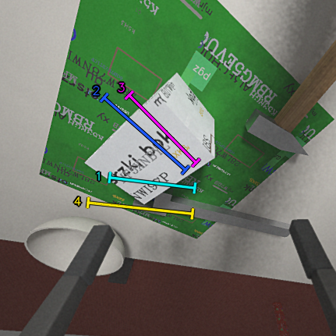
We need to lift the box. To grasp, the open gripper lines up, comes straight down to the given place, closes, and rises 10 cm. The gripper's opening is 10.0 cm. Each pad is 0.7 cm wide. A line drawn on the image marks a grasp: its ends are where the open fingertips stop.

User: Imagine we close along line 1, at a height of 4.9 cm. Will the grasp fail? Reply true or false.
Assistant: true
